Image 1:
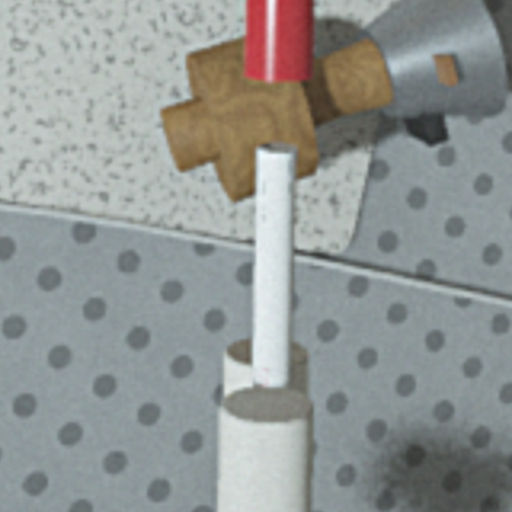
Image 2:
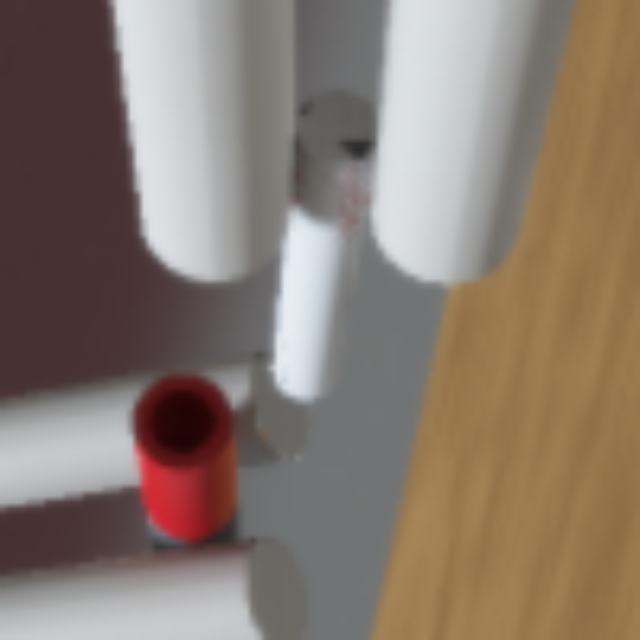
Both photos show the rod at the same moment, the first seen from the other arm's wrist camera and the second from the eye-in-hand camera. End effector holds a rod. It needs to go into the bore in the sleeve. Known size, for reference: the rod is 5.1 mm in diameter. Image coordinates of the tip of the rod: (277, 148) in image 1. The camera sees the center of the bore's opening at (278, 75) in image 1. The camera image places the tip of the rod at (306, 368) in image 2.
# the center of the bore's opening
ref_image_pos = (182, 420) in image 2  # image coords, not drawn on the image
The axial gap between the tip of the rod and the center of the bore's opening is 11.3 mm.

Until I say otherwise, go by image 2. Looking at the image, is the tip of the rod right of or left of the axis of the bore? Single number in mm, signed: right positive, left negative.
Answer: 10.0
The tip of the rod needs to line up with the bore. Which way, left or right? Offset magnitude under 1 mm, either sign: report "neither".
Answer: Left
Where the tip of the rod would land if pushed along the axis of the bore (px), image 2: (304, 419)
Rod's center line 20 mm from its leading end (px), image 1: (273, 298)
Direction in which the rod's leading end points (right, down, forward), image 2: [-0.07, 0.45, 0.89]
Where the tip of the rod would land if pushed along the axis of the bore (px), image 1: (279, 61)
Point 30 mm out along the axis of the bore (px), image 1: (273, 323)
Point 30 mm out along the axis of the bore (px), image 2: (164, 269)
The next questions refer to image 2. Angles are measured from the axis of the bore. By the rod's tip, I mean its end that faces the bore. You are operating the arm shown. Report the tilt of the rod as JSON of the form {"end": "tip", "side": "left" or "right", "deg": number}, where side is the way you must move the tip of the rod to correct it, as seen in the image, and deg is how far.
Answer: {"end": "tip", "side": "right", "deg": 2.2}
